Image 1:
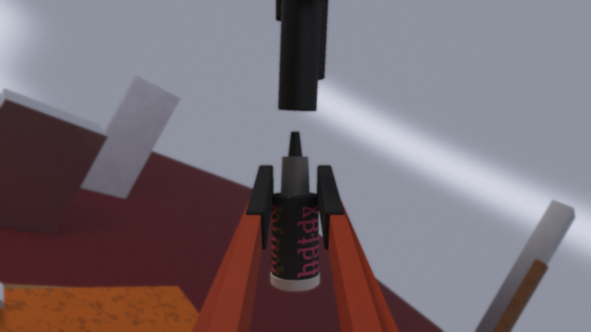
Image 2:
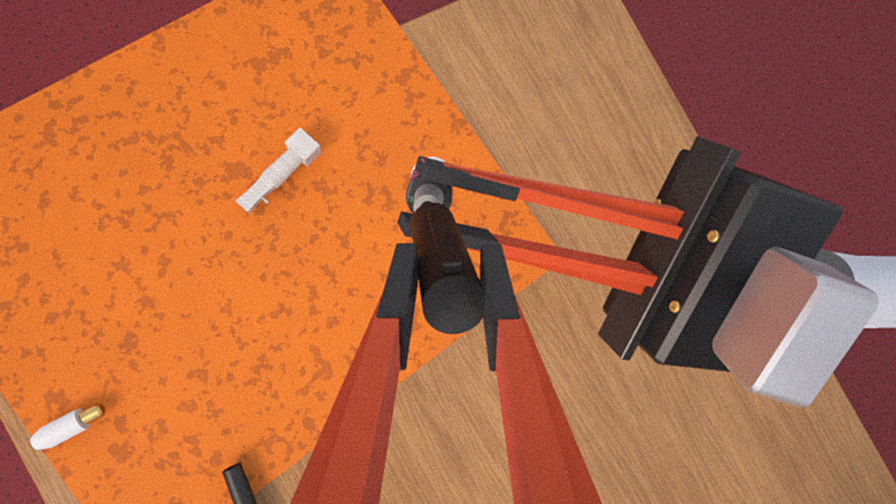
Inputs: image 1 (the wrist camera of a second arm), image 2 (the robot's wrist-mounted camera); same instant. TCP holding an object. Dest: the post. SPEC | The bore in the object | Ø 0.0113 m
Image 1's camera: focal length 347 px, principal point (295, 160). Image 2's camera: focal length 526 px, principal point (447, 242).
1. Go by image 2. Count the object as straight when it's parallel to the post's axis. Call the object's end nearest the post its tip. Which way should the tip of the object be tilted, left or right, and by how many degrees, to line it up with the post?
Right, 6 degrees
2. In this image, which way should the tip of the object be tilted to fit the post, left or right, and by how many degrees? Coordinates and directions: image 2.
Right, 6 degrees
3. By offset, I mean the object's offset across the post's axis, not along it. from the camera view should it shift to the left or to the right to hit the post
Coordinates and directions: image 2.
to the left
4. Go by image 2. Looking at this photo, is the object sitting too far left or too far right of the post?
It's sitting too far right.
